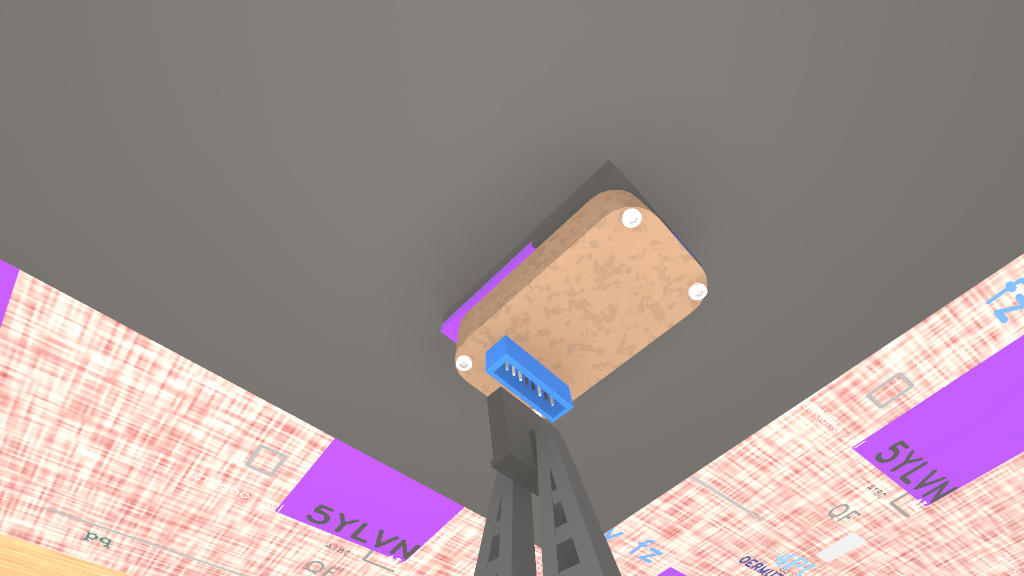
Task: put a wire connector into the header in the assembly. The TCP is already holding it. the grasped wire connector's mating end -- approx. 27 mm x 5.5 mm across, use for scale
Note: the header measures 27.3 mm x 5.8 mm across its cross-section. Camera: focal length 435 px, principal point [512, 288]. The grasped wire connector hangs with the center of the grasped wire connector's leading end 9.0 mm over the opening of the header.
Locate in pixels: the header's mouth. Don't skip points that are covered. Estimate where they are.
[530, 390]

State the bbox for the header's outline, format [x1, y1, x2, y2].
[493, 361, 566, 418]

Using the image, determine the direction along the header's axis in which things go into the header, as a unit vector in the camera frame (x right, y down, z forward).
[-0.04, -0.46, 0.89]

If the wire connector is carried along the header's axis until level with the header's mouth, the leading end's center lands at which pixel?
[522, 393]

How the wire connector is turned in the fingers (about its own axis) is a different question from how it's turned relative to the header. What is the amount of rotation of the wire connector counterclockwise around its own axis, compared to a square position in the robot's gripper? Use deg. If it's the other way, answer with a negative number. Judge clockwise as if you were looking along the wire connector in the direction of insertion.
3.3

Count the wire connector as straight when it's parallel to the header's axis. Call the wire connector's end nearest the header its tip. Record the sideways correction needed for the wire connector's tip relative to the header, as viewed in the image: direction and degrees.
Right, 5.0°

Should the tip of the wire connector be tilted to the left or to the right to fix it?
The tip should be tilted to the right.

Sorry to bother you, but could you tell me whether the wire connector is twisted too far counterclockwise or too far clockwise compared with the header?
Clockwise

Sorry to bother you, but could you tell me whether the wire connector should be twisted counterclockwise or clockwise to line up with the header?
Counterclockwise

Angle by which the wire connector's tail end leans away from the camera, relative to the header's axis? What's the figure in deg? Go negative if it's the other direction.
2.4
